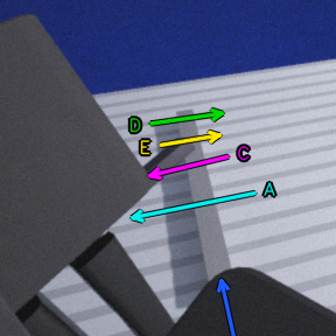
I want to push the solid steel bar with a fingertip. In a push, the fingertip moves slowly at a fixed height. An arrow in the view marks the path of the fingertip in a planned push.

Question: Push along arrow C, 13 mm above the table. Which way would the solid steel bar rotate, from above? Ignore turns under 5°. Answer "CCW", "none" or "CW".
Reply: CCW
